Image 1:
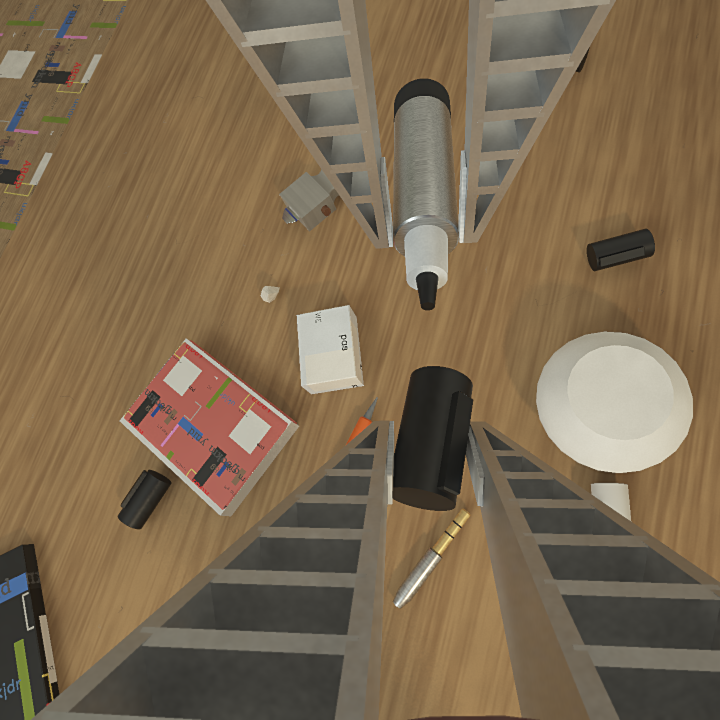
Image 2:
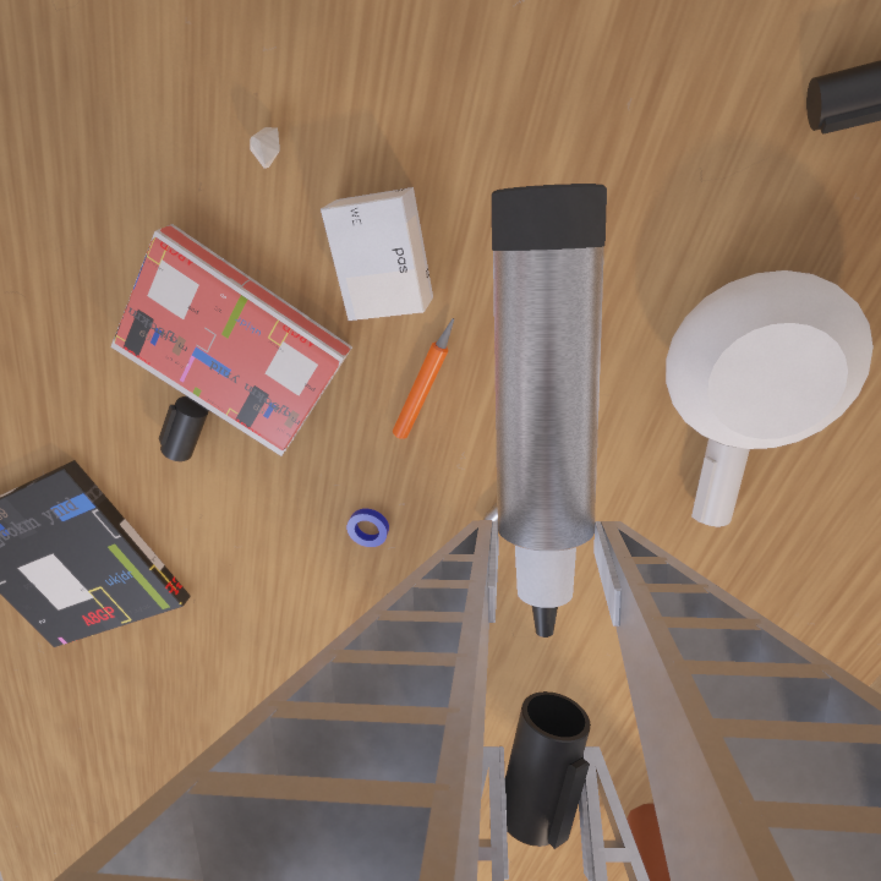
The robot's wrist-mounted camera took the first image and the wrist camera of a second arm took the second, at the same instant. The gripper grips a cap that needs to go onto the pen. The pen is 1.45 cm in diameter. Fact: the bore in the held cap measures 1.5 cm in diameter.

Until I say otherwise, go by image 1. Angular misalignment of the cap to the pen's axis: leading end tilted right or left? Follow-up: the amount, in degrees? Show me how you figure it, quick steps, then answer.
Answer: Leading end at (441, 381)
30 mm back along its center line: (423, 482)
If it were straight, that would be at (445, 484)
The difference has a component of 22.2 px left
At about 3.9 px/mm, that's 22.2 / 3.9 = 5.7 mm
Its back end leans asin(5.7 / 30) = 11° that way, so its leading end points right
Answer: 11 degrees right
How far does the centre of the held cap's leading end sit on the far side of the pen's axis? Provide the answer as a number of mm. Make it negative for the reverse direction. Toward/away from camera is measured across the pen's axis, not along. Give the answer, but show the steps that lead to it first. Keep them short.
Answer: Image 1: leading end at (441, 381), pen at (427, 306)
Image 2: leading end at (556, 715), pen at (544, 632)
Let g be the gap along the axis, d the offset away from image 1's camera, and s the offset to the right in image 1
s ≈ 3.2 mm
In image 1 it looks 21.5 mm out along the axis: 0.81 g + 0.59 d - 0.01 s = 21.5
In image 2 it looks 20.3 mm out along the axis: 0.83 g - 0.56 d - 0.03 s = 20.3
Solving: g = 25.5 mm, d = 1.4 mm
Answer: 1.4
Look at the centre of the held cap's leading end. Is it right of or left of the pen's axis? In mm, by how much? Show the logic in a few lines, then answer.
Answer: Leading end at (441, 381), pen at (427, 306)
Gap along the axis ≈ 25.6 mm
Pushed straight on, it lands at (438, 308)
Its miss has a component of 10.3 px right
Scale that way ≈ 3.26 px/mm
Offset = 10.3 / 3.26 = 3.2 mm
Answer: 3.2 mm right
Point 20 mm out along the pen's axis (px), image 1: (429, 362)
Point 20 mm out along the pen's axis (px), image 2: (544, 700)
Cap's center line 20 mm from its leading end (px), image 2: (540, 775)
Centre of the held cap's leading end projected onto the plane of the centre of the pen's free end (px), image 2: (557, 629)
